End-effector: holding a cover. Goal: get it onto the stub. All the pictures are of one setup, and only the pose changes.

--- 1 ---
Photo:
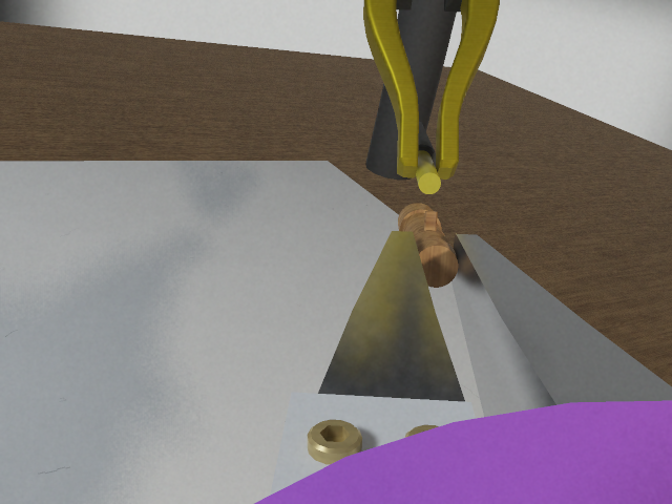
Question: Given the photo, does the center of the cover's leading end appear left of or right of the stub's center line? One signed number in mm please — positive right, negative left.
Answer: -7
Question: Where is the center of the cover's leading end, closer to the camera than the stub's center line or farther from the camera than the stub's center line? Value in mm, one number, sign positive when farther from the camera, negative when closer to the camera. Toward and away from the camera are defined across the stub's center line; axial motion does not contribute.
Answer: 5
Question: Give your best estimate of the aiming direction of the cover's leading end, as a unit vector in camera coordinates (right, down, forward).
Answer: [0.05, -0.20, 0.98]

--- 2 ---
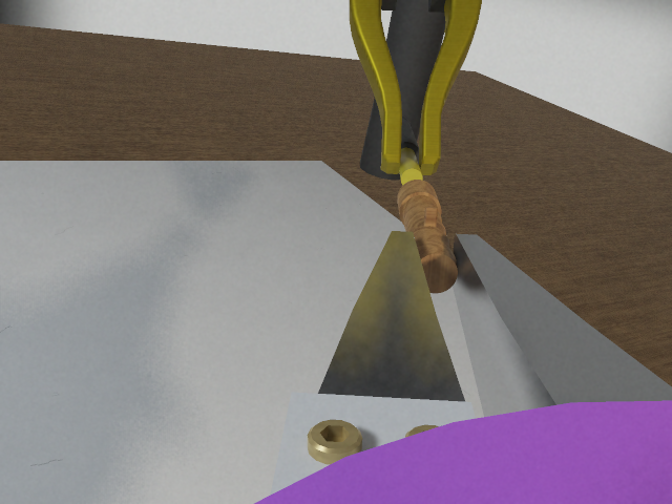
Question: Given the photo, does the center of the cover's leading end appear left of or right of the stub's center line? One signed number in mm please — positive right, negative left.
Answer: 0
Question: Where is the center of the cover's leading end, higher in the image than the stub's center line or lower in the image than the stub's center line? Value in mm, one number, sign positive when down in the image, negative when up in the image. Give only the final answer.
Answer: 0
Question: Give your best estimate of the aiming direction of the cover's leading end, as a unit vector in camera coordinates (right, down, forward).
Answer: [0.05, -0.34, 0.94]
